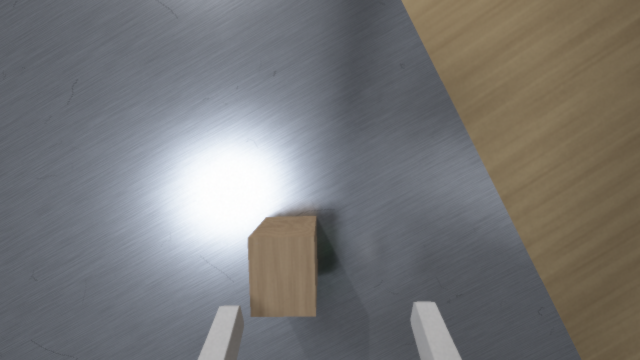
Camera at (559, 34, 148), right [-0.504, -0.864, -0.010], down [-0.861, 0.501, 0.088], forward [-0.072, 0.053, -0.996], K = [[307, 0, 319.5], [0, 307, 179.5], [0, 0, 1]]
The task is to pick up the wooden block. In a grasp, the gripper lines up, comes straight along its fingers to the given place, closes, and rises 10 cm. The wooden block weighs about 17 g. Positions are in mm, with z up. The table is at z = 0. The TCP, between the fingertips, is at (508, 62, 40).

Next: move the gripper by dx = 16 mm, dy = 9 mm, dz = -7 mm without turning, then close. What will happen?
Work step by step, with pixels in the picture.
Open fingertips: (205, 282) and (366, 279)
Their height above the table: 33 mm
Way in: clear.
The fingers overlap it by 7 mm from their tips.
Width at the pads: 24 mm
Once gripped, the pads press on it head-on.
Weight: about 17 g
Center of mass: (287, 260)
The pads can hold that.
Answer: It's held firmly, and lifts cleanly.
